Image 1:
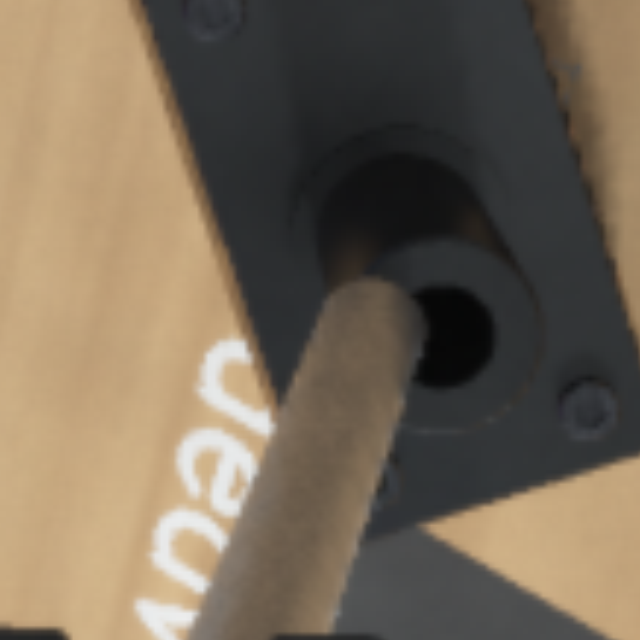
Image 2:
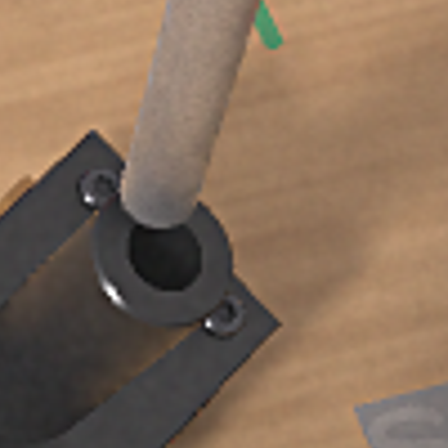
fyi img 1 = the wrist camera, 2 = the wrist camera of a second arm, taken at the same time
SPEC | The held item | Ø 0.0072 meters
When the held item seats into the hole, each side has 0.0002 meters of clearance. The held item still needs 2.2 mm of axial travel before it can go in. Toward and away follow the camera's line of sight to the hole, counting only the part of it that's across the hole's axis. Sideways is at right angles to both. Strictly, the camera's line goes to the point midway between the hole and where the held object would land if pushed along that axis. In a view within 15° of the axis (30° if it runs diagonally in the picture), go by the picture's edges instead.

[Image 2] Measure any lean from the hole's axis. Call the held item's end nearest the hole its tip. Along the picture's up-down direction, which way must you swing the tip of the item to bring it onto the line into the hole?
Upward

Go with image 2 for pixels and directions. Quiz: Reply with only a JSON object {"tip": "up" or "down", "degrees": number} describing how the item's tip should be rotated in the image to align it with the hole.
{"tip": "up", "degrees": 14}

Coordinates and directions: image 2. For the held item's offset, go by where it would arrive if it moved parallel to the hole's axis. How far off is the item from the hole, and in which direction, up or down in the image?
4.4 mm up

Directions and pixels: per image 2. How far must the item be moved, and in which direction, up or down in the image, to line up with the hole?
4.4 mm down

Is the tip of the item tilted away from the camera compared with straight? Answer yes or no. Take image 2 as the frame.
yes

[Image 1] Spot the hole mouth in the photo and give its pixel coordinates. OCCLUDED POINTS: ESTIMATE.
(442, 336)

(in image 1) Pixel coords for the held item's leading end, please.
(372, 327)

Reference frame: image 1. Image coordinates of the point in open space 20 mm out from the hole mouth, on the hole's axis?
(470, 408)

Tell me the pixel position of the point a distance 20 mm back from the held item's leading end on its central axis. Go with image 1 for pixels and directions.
(325, 454)

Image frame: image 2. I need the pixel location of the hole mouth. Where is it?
(165, 253)

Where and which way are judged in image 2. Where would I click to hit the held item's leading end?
(158, 193)

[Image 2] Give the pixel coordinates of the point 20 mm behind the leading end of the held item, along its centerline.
(191, 80)

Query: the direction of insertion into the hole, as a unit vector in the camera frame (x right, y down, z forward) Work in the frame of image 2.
[-0.38, 0.41, 0.83]

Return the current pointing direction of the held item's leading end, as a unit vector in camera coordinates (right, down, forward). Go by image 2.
[-0.13, 0.51, 0.85]

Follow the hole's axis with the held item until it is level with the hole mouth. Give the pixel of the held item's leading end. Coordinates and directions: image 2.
(149, 202)

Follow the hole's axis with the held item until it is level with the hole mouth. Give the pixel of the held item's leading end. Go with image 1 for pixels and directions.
(370, 320)

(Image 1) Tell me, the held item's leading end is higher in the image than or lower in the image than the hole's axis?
Higher
